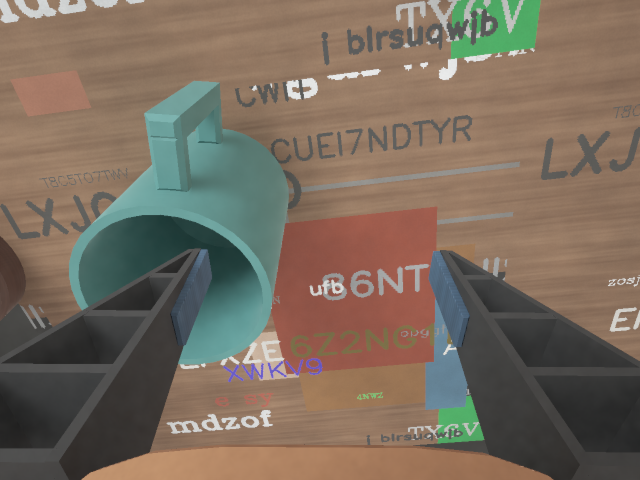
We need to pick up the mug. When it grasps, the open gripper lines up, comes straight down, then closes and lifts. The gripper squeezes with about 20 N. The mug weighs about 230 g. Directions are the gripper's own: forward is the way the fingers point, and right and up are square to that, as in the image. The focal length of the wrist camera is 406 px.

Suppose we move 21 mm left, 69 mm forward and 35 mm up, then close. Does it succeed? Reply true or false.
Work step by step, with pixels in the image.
Open fingertips: (186, 95) and (351, 96)
Their height above the table: 51 mm
Way in: a finger hits the mug at (155, 130).
Answer: false

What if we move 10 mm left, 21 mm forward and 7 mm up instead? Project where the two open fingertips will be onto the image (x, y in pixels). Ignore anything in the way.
(192, 211) and (389, 212)

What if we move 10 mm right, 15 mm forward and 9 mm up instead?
(247, 213) and (454, 214)

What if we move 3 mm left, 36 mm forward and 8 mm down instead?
(227, 228) and (398, 229)

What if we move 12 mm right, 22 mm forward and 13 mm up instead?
(254, 193) and (455, 195)
